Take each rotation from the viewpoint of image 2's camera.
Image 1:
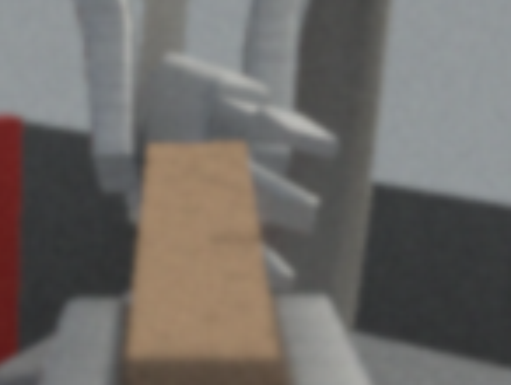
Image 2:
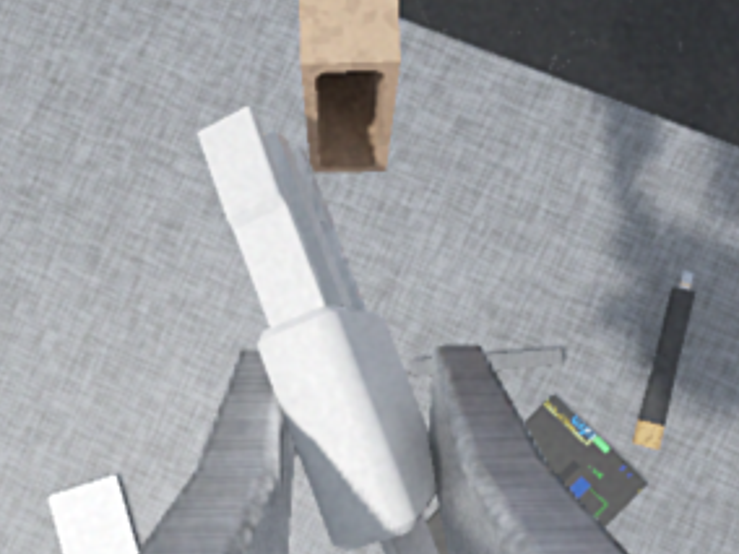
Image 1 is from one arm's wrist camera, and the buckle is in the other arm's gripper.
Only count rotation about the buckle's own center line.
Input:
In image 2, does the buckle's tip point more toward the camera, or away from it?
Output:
away
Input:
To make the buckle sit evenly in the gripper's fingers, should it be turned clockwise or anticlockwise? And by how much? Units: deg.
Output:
clockwise, 17°
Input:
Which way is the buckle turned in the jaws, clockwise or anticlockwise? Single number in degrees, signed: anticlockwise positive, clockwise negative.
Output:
17
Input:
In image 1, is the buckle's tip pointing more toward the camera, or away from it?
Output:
toward
